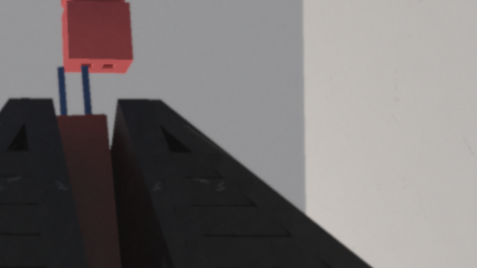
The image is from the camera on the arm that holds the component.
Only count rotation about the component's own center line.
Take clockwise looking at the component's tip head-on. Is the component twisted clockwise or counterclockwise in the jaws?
Clockwise

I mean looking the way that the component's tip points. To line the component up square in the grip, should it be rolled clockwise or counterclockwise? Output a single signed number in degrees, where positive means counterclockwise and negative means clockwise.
-6
